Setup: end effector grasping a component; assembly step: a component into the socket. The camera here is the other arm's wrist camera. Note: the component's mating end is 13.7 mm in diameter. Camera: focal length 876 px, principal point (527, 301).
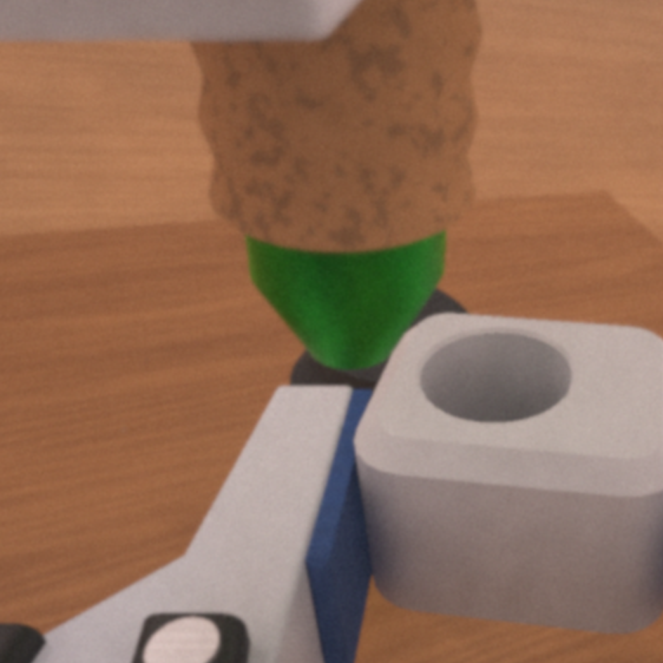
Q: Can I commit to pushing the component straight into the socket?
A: Not yet. Swing the component's back end 4° to the left and 3° further from the camera, pivoting on its tip. Move the component 11.7 mm to the right and 9.0 mm further from the camera. Then guide it straight in.
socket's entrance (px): (496, 371)
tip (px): (352, 342)
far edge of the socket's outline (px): (488, 329)
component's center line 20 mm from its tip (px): (341, 89)
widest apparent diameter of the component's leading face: 88 px
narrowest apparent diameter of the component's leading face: 51 px
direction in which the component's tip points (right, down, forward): [-0.07, 0.83, 0.55]
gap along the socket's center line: 10.3 mm
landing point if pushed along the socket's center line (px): (366, 446)
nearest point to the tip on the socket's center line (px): (493, 274)
